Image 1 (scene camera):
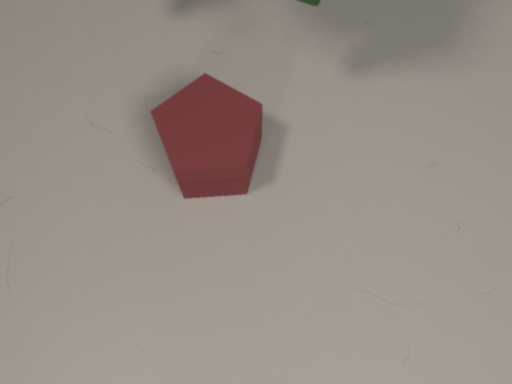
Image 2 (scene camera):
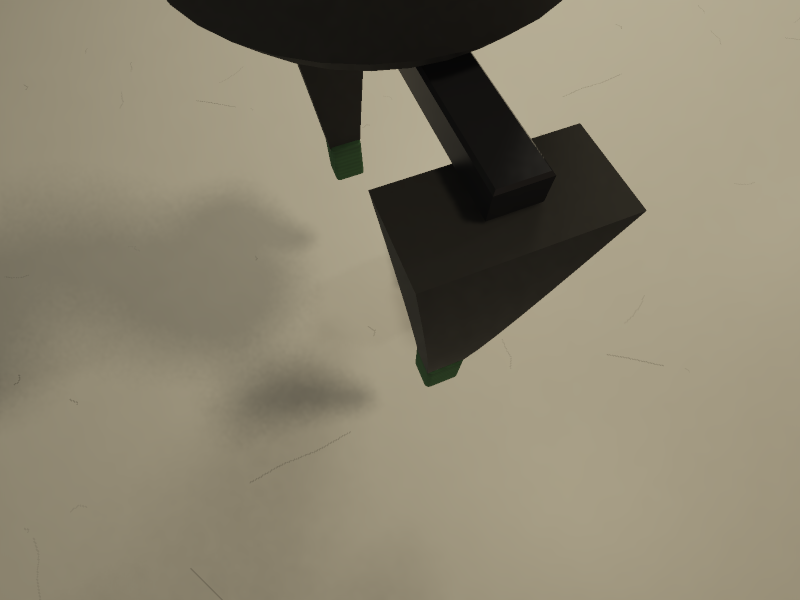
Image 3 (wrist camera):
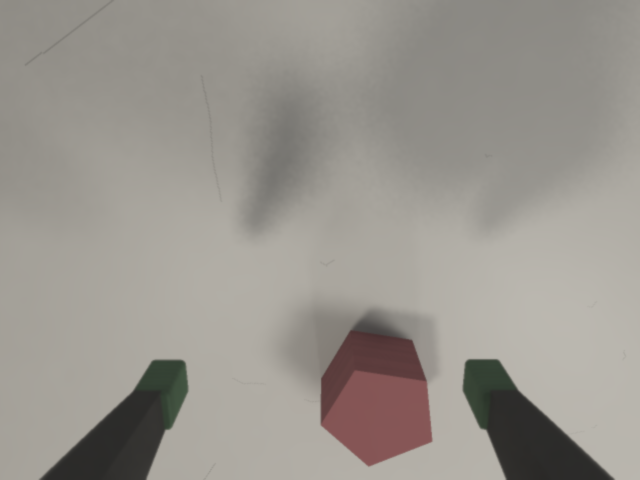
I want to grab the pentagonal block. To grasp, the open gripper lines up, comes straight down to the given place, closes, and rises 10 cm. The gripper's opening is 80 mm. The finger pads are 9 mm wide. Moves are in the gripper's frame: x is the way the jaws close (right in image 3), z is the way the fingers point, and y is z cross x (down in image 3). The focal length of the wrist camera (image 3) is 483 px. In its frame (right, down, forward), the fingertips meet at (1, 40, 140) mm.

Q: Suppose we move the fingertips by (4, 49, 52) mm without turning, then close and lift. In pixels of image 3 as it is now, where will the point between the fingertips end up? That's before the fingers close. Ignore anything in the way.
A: (335, 407)

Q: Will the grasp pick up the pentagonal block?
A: Yes.

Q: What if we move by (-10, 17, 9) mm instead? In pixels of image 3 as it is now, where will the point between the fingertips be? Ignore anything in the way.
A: (293, 406)

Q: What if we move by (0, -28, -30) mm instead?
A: (324, 342)

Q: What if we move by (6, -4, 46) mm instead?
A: (339, 296)

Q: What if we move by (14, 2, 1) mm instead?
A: (371, 380)

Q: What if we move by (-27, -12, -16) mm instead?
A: (217, 370)
